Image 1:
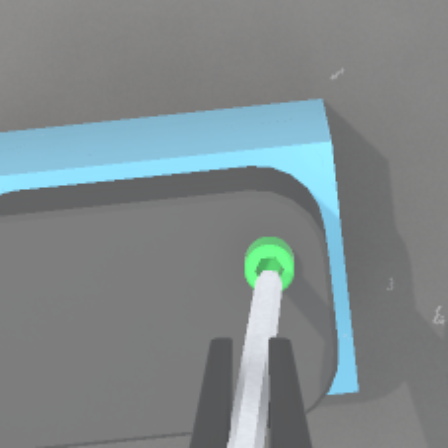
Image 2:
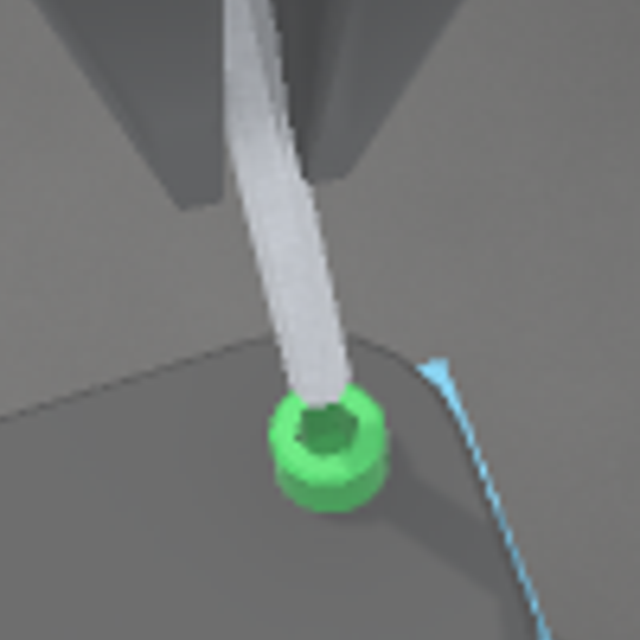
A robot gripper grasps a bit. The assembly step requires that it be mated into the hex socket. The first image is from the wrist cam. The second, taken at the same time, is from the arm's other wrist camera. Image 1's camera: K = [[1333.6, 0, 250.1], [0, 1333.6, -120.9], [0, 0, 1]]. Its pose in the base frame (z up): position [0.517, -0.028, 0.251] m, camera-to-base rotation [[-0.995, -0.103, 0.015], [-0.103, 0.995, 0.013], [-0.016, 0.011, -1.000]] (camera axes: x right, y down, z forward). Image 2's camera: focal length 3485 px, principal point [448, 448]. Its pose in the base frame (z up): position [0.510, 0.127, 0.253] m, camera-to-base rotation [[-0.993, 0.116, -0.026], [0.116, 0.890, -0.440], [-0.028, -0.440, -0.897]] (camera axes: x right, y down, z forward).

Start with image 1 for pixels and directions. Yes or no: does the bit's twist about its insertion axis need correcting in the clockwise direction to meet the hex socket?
No

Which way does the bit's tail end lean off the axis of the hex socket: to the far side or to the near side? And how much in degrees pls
0°

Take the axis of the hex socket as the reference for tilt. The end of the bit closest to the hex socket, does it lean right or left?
It leans right.

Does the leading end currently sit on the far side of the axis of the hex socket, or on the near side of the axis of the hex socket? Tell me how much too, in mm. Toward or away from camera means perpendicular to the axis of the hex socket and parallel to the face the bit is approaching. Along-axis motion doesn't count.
0.2 mm to the near side
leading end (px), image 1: [269, 281]
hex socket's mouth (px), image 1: [269, 270]
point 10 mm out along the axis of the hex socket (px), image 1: [269, 292]
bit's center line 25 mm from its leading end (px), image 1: [259, 348]
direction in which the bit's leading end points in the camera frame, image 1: [0.06, -0.02, 1.00]
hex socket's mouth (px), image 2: [327, 429]
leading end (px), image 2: [320, 383]
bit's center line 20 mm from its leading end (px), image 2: [283, 224]
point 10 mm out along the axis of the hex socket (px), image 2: [317, 354]
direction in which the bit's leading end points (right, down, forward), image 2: [0.07, 0.42, 0.90]
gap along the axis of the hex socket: 5.8 mm
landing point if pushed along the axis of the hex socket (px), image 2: [326, 426]
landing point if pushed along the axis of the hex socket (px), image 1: [269, 268]

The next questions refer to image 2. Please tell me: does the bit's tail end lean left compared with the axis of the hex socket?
yes

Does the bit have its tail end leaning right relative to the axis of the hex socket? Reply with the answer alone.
no
